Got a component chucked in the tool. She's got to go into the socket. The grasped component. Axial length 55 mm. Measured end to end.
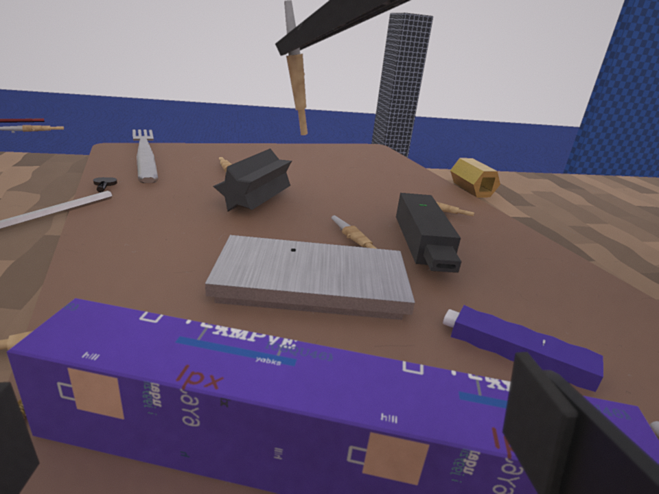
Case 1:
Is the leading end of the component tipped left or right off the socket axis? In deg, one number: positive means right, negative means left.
11

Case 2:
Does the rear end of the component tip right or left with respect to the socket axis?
Left

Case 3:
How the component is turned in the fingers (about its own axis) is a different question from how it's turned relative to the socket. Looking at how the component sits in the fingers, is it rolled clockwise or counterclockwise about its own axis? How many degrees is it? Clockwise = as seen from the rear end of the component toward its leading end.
Unclear from this view: somewhere between 30° clockwise and 25° counterclockwise. A closer look or another angle would help.

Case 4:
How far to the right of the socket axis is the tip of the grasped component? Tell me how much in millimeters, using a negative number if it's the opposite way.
1

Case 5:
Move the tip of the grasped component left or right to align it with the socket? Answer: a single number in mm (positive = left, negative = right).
1

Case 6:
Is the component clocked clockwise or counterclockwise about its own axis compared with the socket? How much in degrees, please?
Unclear from this view: probably between 44° clockwise and 10° counterclockwise. I'd look again from closer, or from another side.

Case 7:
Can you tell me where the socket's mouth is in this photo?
(293, 250)

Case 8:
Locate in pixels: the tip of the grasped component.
(304, 134)

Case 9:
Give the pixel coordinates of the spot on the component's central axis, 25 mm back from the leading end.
(297, 77)

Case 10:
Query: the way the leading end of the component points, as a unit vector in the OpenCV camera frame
[0.10, 0.89, 0.44]

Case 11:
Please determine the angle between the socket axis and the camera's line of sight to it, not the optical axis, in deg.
62°

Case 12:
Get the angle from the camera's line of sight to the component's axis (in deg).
79°

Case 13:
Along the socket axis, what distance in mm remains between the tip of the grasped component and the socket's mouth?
62 mm

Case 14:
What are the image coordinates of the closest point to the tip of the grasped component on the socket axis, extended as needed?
(301, 133)
